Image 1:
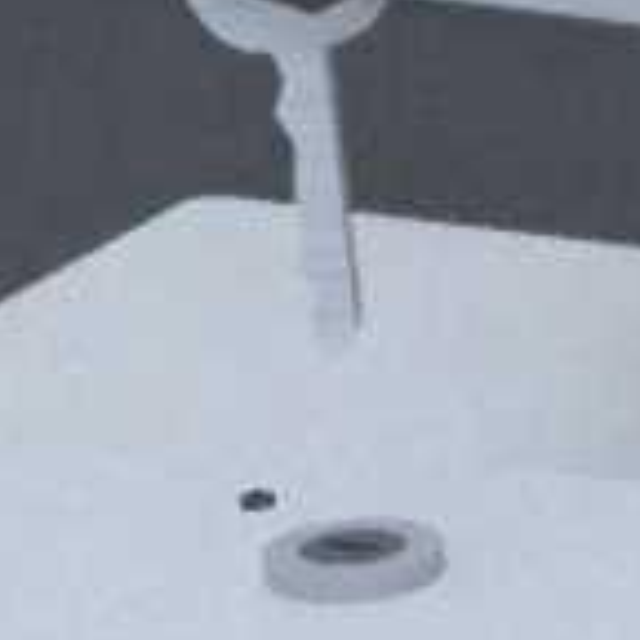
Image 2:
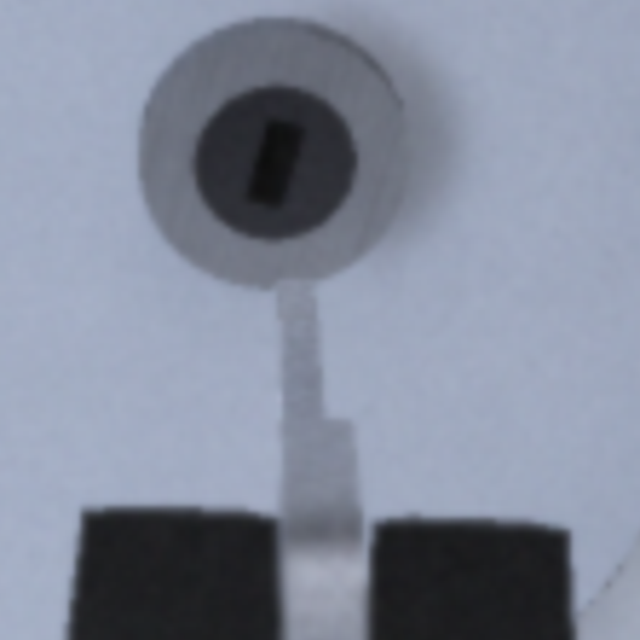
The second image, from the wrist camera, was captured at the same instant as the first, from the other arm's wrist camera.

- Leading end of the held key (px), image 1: (335, 353)
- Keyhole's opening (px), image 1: (352, 546)
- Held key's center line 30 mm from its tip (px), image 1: (300, 72)
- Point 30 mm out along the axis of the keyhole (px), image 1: (330, 281)
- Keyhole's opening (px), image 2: (275, 164)
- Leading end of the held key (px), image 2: (294, 292)
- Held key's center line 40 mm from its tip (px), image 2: (314, 621)
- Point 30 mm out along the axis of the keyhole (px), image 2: (304, 346)
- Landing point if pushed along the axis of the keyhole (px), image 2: (273, 164)
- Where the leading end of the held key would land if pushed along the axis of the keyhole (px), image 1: (352, 547)

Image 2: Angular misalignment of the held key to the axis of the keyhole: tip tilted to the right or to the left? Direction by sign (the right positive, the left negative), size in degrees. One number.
2

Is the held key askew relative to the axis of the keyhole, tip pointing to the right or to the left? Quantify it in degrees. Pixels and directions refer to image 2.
Right, 2°

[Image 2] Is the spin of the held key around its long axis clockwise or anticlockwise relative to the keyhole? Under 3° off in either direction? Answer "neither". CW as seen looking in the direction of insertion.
Anticlockwise

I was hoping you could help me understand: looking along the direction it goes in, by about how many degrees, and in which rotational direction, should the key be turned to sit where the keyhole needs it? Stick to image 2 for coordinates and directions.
16° clockwise

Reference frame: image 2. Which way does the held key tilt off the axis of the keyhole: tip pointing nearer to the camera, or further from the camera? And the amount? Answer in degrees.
Further, 2°
